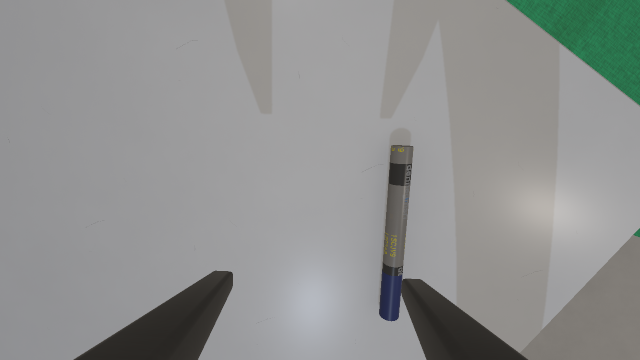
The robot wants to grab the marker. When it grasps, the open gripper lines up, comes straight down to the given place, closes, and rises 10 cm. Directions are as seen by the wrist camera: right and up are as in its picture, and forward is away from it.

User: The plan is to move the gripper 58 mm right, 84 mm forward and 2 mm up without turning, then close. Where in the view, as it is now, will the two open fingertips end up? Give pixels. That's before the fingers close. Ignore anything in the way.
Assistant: (344, 236) and (444, 240)

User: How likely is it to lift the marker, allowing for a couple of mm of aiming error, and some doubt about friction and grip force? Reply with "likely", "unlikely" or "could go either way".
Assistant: unlikely
